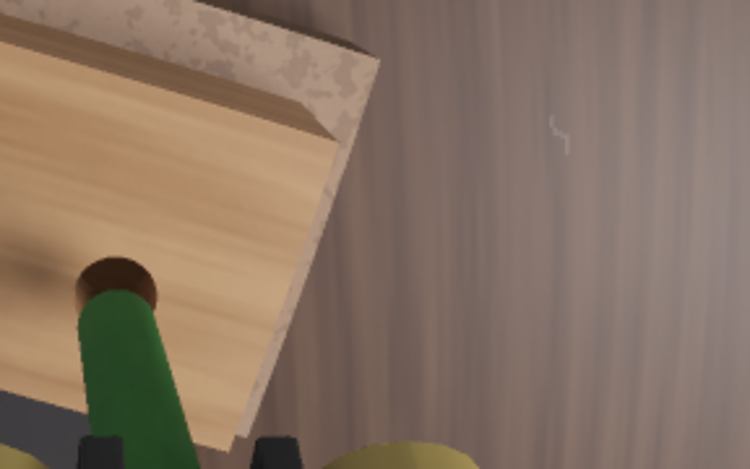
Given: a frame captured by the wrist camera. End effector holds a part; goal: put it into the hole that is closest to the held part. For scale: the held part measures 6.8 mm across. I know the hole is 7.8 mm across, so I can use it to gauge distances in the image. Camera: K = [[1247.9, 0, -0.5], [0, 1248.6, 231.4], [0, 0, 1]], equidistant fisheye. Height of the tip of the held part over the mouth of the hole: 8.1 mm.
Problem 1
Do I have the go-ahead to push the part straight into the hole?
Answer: No. Swing the part's back end 3° left, pivoting on its tip. Then guide it straight in.
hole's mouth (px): (115, 296)
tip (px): (116, 327)
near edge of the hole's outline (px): (113, 256)
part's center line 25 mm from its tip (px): (143, 452)
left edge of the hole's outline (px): (73, 298)
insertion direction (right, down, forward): [0.07, -0.27, 0.96]
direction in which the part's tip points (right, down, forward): [0.02, -0.27, 0.96]
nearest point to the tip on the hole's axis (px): (116, 326)
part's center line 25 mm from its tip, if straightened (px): (122, 452)
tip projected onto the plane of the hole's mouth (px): (115, 297)
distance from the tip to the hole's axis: 0 mm
